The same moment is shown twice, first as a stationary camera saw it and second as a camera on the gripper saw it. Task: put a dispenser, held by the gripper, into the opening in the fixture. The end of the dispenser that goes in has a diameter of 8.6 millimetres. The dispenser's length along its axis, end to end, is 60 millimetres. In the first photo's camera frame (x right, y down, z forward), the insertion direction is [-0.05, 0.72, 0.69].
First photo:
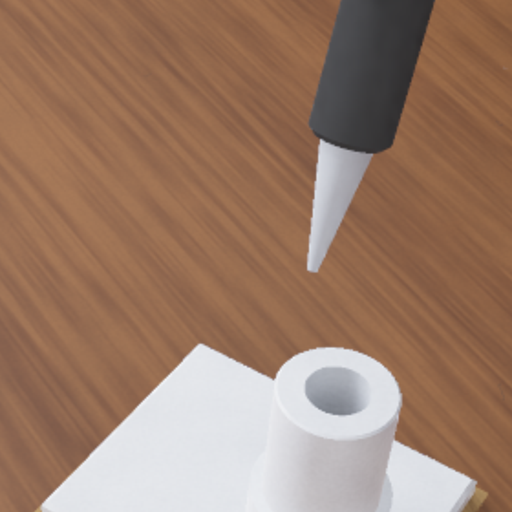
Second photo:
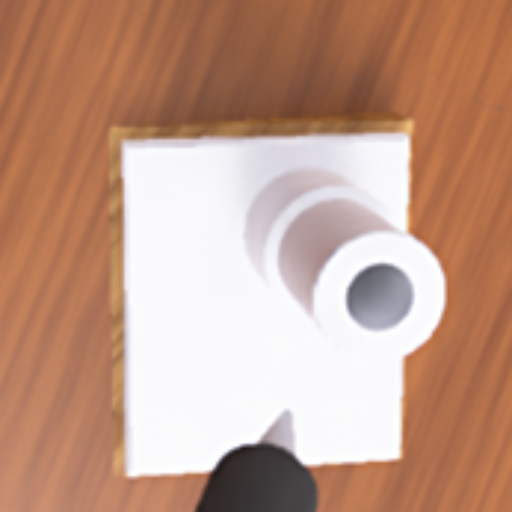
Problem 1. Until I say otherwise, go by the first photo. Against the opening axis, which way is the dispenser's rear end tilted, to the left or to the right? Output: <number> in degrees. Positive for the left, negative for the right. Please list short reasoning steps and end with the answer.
Leading end at (312, 269)
30 mm back along its center line: (363, 85)
If it were straight, that would be at (335, 110)
The difference has a component of 23.4 px to the right
At about 6.94 px/mm, that's 23.4 / 6.94 = 3.4 mm
Its rear end leans asin(3.4 / 30) = 7° that way, so its leading end points to the left
=> -7
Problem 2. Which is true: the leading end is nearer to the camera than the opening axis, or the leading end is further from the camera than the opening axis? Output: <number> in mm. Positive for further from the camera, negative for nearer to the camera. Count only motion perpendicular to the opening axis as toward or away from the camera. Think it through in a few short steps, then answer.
The first photo: leading end at (312, 269), opening at (338, 390)
The second photo: leading end at (287, 414), opening at (380, 297)
Let g be the gap along the axis, d the offset away from the first photo's camera, and s the offset to the right in the first photo
s ≈ -6.8 mm
In the first photo it looks 17.9 mm out along the axis: 0.7 g + 0.71 d + 0.02 s = 17.9
In the second photo it looks 20.1 mm across the axis (down is positive): 0.92 d - 0.4 s = 20.1
Solving: g = 6.6 mm, d = 18.9 mm
=> 18.9
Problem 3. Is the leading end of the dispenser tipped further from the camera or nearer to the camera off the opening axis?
nearer
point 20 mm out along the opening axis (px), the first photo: (355, 291)
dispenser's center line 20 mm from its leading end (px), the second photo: (265, 483)
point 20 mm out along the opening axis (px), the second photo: (431, 344)
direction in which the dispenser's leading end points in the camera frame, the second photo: [0.23, -0.20, 0.95]
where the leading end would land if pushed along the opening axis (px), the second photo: (276, 396)
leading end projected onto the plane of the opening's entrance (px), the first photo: (307, 299)
